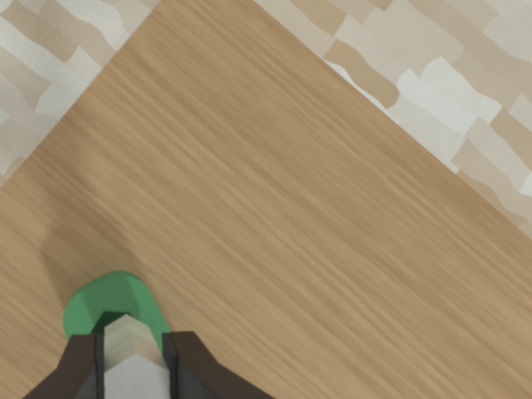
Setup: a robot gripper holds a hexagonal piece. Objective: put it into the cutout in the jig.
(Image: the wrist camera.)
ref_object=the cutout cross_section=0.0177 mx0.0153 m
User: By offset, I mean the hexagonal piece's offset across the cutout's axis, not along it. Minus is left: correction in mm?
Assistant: -3.9 mm
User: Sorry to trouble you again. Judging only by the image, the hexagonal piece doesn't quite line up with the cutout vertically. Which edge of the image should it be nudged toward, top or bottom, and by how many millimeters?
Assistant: Top, 0.7 mm
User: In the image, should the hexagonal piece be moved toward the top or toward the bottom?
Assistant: Top
